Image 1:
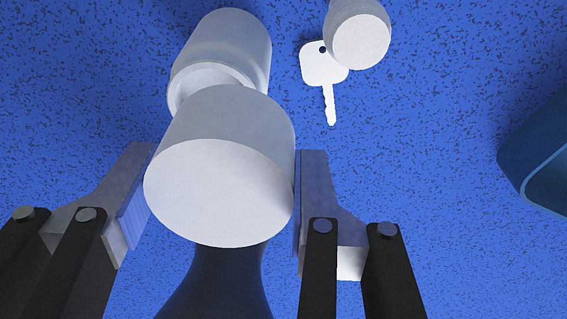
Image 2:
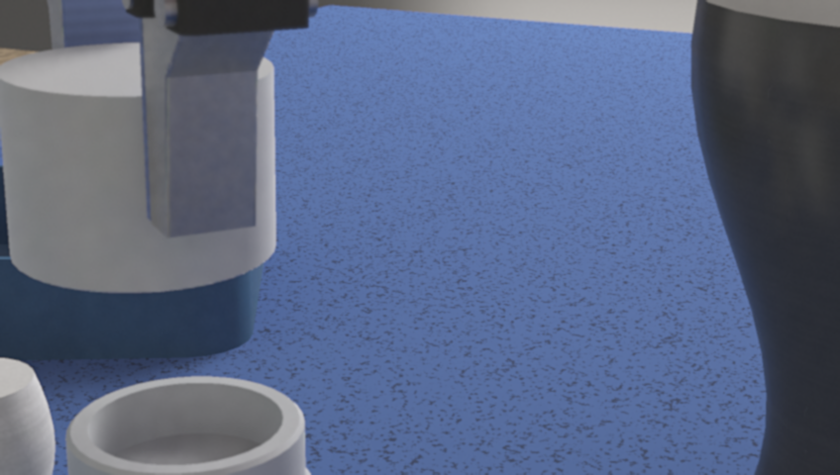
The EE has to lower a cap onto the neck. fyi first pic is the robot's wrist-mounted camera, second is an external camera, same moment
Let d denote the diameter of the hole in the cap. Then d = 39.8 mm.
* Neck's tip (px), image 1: (213, 104)
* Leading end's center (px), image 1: (234, 139)
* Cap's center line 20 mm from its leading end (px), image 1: (224, 176)
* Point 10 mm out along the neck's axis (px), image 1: (209, 117)
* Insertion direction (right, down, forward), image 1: [0.02, -0.61, 0.79]
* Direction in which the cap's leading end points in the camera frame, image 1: [0.04, -0.62, 0.79]
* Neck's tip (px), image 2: (186, 421)
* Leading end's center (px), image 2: (145, 247)
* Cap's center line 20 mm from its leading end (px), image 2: (140, 129)
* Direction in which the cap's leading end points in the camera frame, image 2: [-0.02, 0.95, 0.31]
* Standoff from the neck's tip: 26.6 mm
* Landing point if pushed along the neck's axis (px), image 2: (153, 396)
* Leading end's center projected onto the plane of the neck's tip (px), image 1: (242, 102)
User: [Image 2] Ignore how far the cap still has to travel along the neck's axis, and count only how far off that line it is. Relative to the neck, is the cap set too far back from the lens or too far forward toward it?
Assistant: Too far back from the lens, 11.0 mm.
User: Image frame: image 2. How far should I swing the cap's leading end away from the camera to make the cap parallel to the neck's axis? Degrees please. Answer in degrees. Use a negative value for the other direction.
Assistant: -1
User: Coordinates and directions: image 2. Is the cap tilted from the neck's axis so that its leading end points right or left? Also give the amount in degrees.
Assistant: 1° left
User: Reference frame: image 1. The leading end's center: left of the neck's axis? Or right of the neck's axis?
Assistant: Right
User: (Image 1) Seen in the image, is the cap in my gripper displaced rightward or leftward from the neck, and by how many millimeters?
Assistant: Rightward, 10.9 mm
